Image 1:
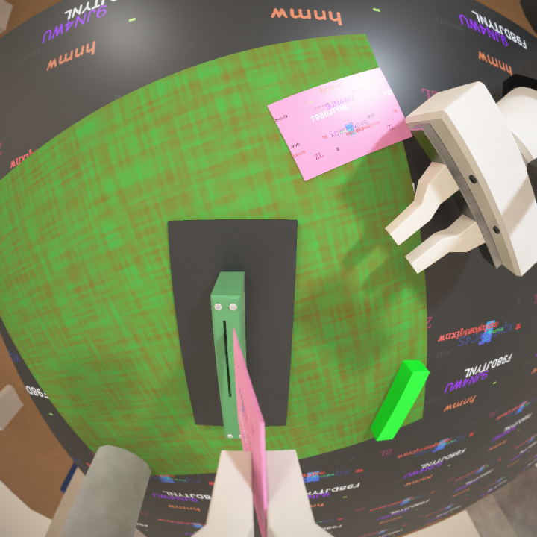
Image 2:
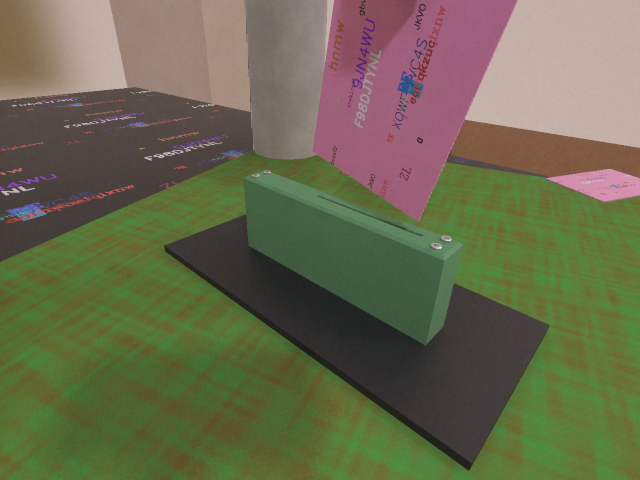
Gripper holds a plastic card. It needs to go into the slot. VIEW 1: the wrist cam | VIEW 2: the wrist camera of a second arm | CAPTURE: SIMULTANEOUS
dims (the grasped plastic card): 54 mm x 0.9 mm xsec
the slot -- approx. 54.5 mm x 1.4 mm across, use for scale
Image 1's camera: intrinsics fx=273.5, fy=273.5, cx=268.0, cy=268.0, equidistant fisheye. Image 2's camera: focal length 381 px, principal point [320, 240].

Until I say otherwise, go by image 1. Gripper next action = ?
Swing the plastic card's back end 6° left and 17° farther from the camera, pivoting on its tip. Move the plastic card 0.58 cm left and 0.23 cm farther from the camera. Then push it straight in.
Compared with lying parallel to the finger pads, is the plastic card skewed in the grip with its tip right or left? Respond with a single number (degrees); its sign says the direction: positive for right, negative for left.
-8
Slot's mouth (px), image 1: [227, 363]
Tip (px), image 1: [236, 378]
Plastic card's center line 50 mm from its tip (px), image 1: [247, 432]
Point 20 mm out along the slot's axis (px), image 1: [223, 386]
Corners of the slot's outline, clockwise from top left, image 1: [223, 322], [225, 322], [231, 396], [228, 396]
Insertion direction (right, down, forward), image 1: [-0.04, -0.29, 0.96]
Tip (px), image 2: [361, 183]
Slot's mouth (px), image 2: [364, 213]
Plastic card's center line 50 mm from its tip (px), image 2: [397, 52]
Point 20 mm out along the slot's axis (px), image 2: [369, 168]
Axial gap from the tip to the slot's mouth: 1.53 cm
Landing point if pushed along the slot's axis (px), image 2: [358, 218]
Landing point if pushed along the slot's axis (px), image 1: [237, 361]
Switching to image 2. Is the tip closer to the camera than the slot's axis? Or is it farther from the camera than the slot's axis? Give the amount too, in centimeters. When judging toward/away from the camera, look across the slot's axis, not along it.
Closer, 0.58 cm
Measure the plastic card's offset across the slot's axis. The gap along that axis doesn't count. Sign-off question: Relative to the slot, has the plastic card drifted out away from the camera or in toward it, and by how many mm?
In toward the camera, 5.8 mm
